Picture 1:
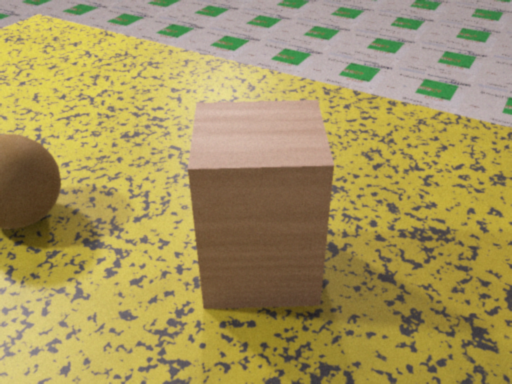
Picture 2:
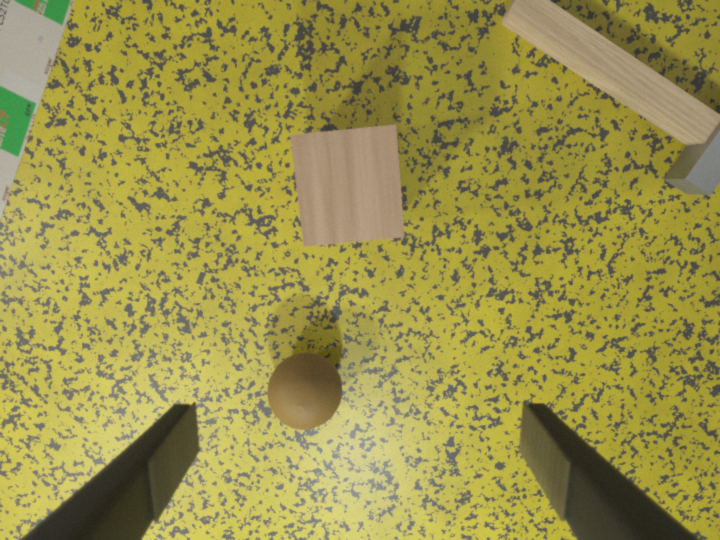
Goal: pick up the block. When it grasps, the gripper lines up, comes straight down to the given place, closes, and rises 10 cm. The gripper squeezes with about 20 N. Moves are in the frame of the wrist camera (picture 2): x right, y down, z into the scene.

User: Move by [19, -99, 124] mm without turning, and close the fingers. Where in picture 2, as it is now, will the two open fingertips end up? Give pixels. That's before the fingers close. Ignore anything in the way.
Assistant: [307, 185] and [473, 185]

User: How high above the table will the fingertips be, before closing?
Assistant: 62 mm

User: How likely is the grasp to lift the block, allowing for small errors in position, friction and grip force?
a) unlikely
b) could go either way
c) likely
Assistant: a
